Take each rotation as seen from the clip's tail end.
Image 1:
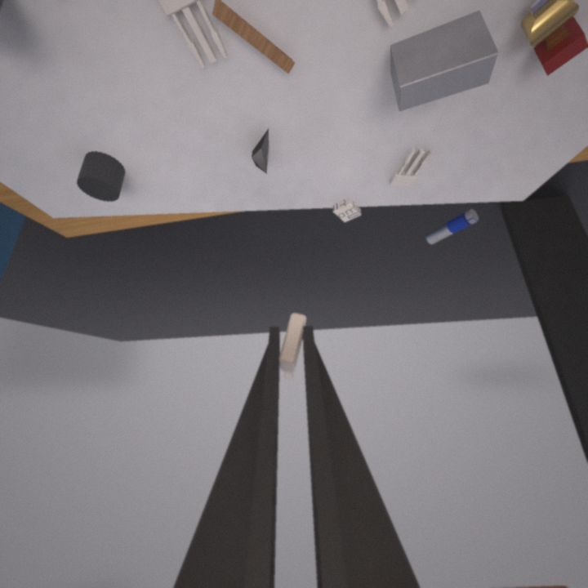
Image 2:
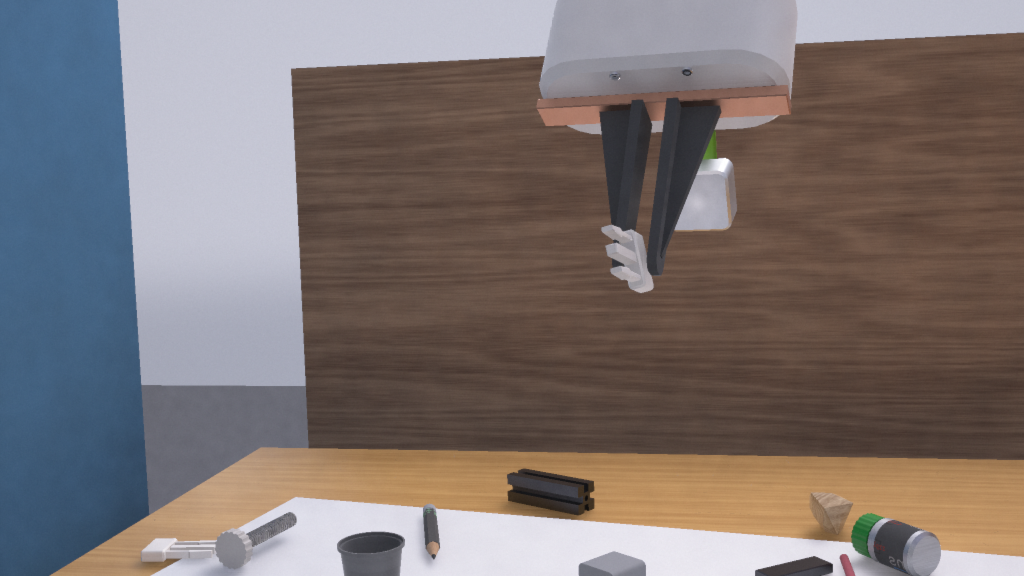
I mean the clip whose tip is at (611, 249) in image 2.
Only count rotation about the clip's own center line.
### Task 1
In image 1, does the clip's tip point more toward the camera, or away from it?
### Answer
Away

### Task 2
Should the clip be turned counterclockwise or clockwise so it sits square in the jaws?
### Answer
Counterclockwise

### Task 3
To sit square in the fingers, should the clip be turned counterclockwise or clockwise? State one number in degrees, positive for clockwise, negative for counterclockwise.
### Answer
-15.2
